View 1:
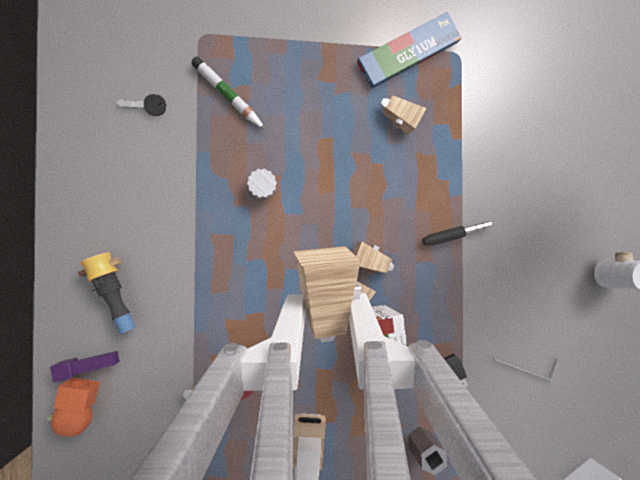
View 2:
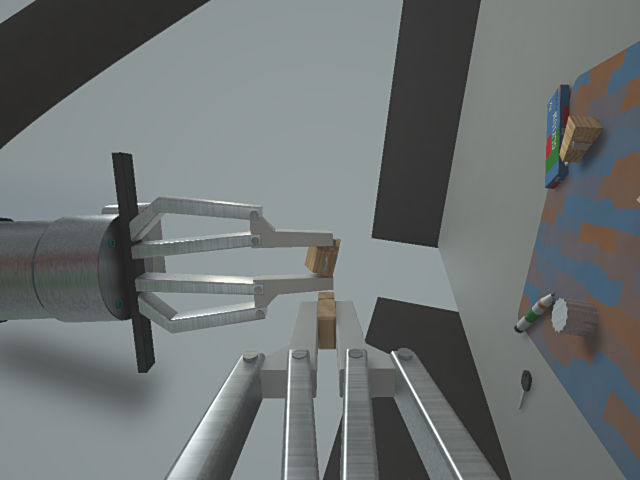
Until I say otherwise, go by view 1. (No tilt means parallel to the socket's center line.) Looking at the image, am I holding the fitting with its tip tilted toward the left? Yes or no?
No
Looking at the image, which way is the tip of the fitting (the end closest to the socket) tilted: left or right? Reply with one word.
right
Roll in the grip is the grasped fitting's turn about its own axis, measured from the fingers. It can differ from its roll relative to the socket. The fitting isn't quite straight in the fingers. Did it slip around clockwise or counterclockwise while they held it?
It slipped around counterclockwise, 15 degrees.
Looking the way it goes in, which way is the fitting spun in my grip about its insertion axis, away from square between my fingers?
Counterclockwise
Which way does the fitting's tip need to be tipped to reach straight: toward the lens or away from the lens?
Toward the lens, by 3°.
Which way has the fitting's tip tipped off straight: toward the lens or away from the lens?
Away from the lens, by 3°.
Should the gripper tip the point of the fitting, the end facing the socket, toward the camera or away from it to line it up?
Toward the camera
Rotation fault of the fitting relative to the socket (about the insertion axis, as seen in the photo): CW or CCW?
CCW
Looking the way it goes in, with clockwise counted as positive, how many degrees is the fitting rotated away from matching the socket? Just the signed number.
-15
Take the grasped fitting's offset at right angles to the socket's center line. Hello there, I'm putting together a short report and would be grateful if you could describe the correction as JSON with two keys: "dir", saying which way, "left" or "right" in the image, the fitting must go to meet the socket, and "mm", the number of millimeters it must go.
{"dir": "left", "mm": 4.9}
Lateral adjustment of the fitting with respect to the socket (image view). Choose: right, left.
Left
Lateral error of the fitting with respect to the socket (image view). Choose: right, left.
Right
